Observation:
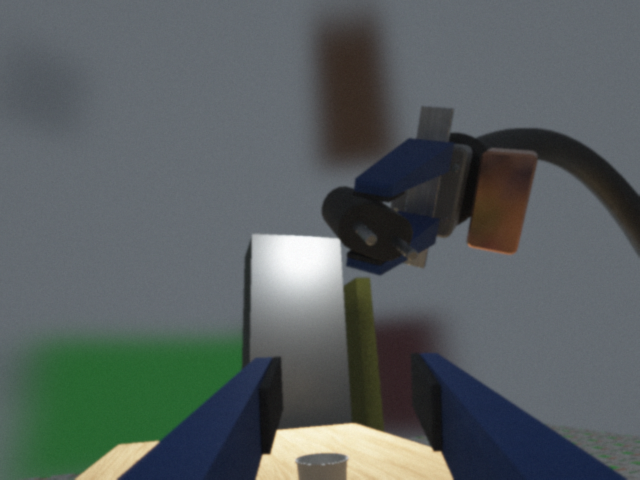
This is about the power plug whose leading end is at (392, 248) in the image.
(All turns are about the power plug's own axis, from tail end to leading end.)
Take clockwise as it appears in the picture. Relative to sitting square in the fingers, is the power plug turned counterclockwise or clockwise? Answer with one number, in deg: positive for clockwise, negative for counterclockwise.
20.8
